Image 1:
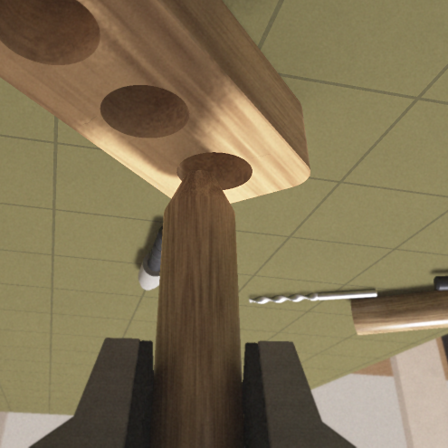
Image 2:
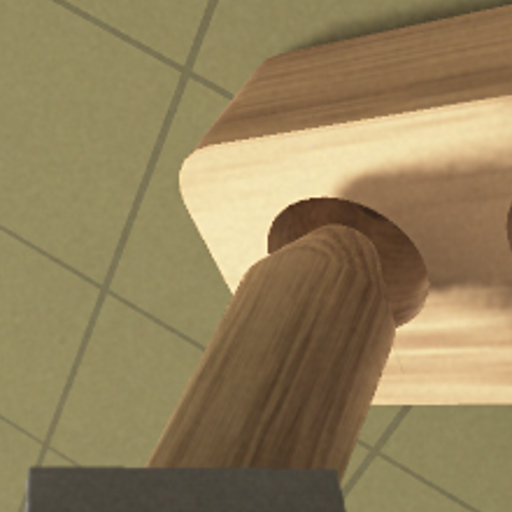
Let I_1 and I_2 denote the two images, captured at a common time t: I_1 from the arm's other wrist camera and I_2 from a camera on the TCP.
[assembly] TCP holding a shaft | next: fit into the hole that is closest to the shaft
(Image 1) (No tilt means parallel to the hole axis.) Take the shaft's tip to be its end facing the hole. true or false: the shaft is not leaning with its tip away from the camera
false
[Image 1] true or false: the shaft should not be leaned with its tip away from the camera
true
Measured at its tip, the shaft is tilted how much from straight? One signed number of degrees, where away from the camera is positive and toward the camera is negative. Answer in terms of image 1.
+4°
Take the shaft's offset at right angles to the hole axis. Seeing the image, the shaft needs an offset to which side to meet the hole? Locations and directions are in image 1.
The right
